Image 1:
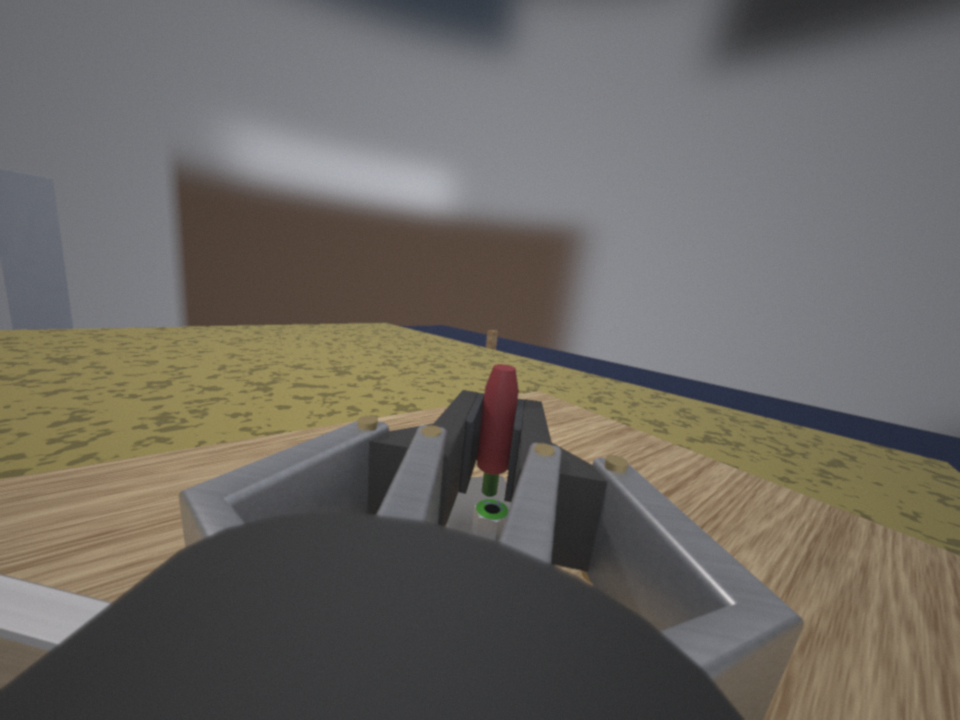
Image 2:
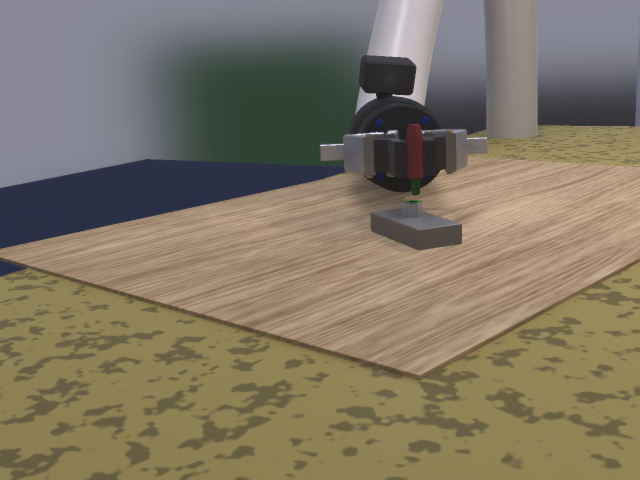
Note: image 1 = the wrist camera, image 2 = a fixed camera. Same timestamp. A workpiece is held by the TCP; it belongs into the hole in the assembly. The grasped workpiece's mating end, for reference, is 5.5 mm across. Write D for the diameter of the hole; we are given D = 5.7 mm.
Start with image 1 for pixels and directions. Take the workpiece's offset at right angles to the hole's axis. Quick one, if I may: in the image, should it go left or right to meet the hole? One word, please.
right
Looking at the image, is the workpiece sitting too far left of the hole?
Yes
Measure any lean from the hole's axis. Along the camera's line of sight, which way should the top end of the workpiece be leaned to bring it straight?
Away from the camera
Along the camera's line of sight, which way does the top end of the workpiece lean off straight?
Toward the camera
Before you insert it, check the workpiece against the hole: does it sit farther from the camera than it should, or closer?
Farther
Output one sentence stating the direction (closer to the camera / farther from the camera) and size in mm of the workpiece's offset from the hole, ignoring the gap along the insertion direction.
The workpiece is 1.5 mm farther from the camera.
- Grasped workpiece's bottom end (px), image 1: (489, 493)
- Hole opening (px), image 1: (492, 509)
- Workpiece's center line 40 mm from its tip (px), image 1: (502, 383)
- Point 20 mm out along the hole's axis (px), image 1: (499, 455)
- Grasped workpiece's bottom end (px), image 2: (415, 194)
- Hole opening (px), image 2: (413, 201)
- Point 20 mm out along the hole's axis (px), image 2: (412, 171)
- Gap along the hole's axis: 4.7 mm
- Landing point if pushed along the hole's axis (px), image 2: (416, 201)
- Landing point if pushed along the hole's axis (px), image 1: (487, 505)
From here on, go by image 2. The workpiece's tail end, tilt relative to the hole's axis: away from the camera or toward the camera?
Away
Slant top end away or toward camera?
toward
